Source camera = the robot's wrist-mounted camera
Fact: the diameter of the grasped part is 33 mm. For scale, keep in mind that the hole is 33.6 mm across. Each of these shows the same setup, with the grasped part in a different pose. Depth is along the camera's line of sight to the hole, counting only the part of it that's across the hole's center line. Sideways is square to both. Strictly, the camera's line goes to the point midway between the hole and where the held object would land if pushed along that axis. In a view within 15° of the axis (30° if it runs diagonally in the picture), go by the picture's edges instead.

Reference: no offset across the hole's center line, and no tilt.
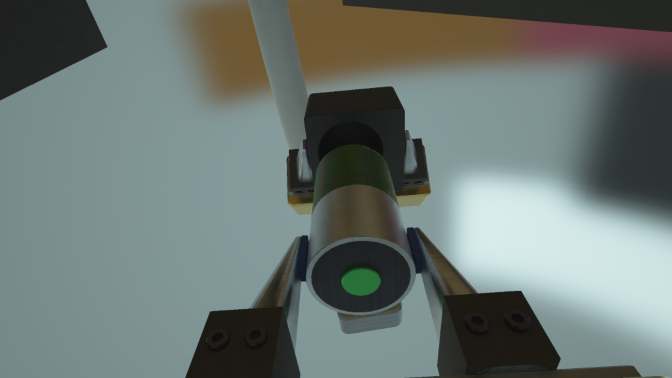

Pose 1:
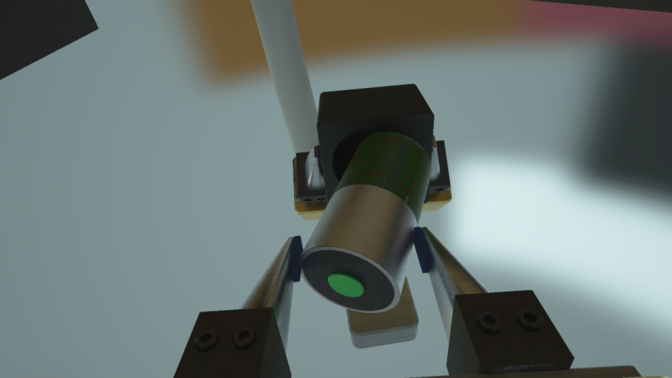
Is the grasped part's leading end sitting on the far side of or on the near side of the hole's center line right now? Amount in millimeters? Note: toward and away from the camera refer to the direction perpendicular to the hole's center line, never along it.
0.2 mm to the near side
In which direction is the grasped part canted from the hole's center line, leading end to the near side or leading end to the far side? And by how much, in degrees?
3° to the near side
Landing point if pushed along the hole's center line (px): (390, 157)

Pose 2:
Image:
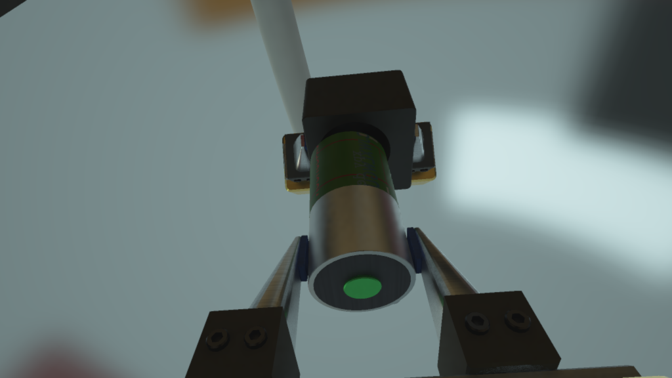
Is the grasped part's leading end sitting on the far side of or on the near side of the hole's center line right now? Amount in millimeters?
2.9 mm to the near side
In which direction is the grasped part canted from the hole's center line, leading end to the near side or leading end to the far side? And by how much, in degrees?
1° to the far side
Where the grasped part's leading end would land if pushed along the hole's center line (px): (347, 148)

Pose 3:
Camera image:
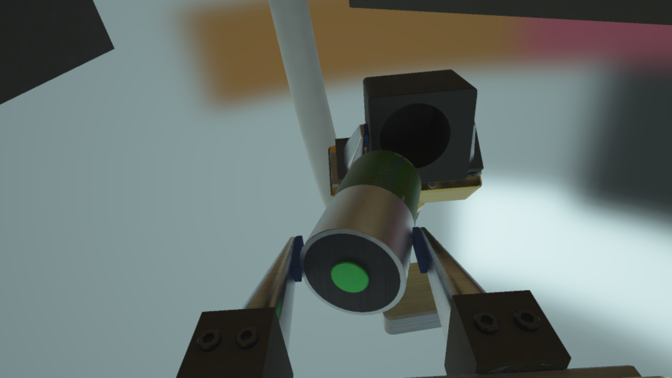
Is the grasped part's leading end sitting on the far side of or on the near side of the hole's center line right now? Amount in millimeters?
6.5 mm to the far side
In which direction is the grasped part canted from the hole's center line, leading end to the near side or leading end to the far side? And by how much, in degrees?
9° to the far side
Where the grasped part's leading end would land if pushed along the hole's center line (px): (378, 163)

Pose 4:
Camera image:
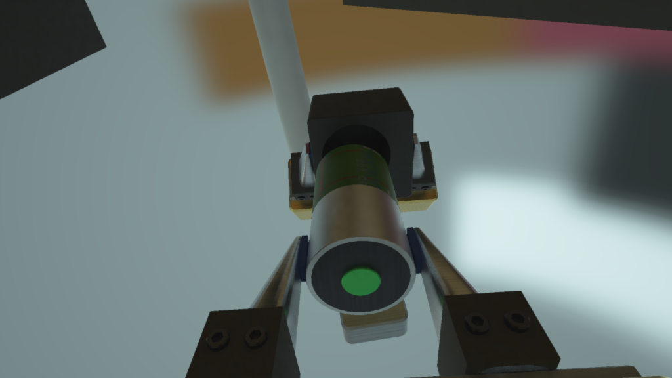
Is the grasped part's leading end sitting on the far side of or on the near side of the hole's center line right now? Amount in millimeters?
1.7 mm to the far side
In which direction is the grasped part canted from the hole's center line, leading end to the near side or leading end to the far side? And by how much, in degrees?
0°
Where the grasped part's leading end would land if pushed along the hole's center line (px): (351, 160)

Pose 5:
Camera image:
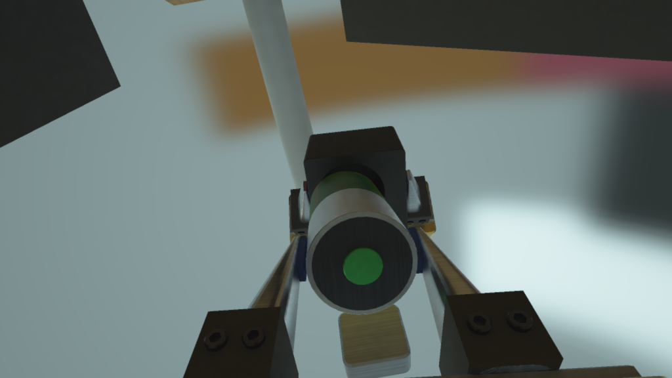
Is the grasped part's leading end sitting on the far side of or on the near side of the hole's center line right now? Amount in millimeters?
1.9 mm to the near side
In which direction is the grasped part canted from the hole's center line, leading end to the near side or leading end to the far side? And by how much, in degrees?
13° to the far side
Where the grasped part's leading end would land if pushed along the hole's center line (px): (345, 191)

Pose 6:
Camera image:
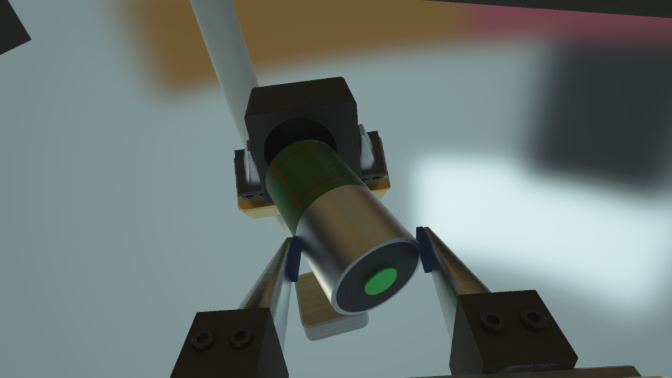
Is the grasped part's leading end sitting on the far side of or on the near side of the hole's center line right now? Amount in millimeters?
2.1 mm to the far side
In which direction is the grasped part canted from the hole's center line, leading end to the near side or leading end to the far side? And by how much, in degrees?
6° to the near side
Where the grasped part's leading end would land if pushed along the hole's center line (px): (301, 156)

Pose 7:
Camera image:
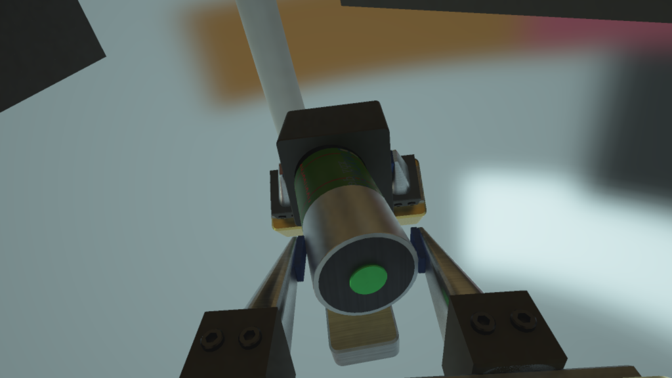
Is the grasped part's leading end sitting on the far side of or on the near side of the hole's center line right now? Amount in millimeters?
0.0 mm
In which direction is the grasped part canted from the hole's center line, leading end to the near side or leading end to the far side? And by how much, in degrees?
2° to the far side
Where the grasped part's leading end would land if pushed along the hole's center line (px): (331, 178)
